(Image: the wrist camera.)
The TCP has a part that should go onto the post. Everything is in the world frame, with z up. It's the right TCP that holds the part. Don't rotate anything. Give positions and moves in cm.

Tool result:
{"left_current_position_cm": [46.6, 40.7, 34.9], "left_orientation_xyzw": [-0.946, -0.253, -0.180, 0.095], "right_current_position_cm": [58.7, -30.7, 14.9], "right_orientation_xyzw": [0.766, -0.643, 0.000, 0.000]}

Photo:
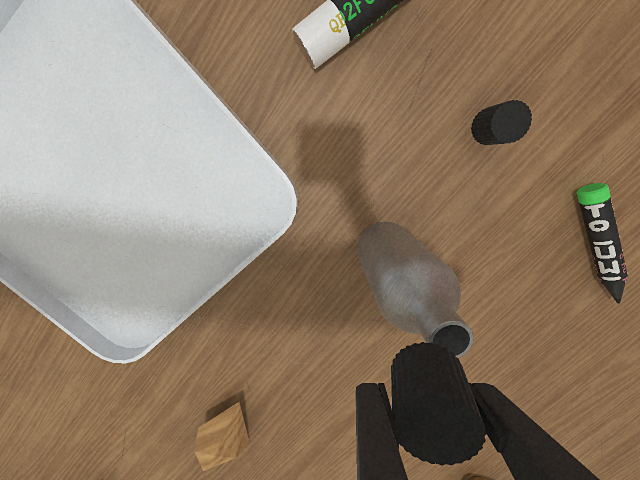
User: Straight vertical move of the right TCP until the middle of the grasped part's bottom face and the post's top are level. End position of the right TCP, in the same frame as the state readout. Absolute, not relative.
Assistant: [58.7, -30.7, 14.3]
